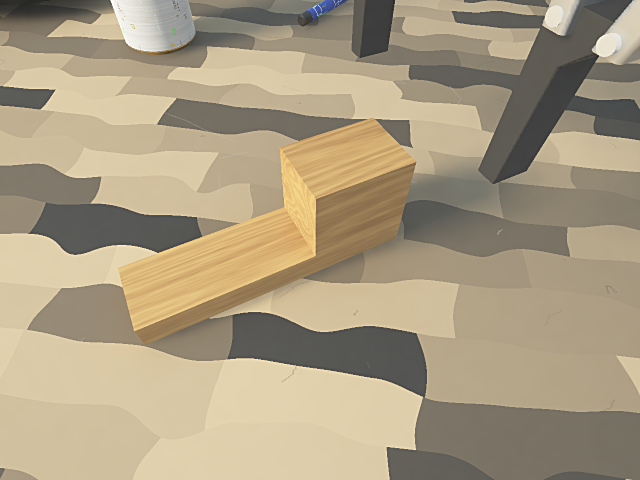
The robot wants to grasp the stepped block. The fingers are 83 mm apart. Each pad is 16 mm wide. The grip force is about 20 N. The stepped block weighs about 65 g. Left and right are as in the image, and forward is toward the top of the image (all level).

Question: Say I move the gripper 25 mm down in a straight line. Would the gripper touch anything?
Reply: No
